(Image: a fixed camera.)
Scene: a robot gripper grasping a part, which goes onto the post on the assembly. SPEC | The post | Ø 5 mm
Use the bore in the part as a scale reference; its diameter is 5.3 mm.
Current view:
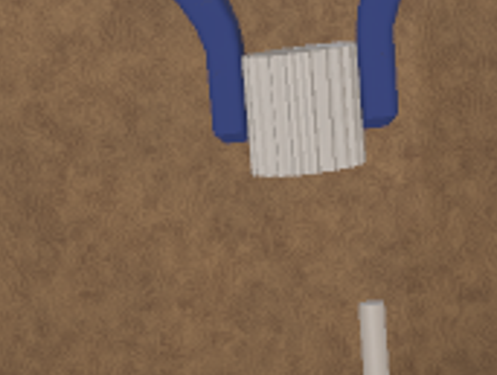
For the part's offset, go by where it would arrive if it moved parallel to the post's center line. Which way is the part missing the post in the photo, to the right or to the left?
It's missing it to the left.
